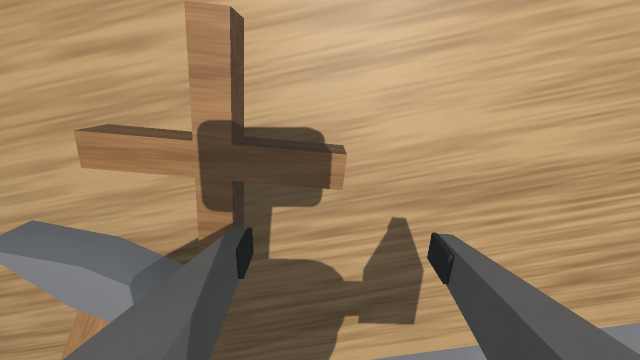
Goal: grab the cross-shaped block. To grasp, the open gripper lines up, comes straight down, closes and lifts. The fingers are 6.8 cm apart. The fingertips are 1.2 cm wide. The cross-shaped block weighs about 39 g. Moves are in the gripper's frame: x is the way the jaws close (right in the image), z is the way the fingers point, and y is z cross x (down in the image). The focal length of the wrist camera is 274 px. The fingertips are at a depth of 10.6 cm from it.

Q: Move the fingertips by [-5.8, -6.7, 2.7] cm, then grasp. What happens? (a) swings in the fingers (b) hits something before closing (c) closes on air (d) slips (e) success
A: e

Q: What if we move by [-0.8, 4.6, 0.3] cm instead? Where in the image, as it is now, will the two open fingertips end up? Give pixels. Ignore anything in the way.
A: [241, 324] and [391, 327]
